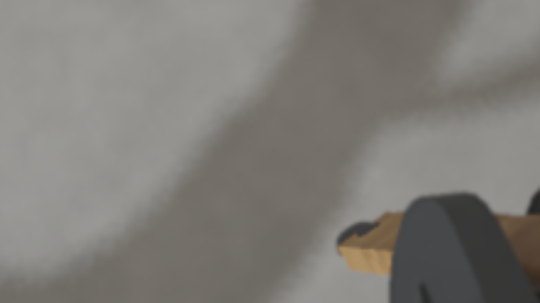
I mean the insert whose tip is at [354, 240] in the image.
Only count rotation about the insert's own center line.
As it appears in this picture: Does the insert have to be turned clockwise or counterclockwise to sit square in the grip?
clockwise
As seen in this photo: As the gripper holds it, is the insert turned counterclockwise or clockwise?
counterclockwise
